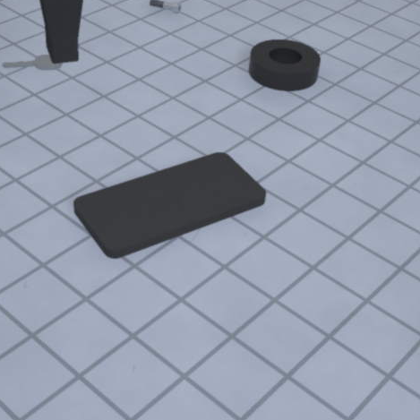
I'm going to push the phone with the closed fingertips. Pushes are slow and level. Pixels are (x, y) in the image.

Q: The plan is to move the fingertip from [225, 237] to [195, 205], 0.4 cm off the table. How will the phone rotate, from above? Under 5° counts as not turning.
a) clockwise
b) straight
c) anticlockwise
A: c
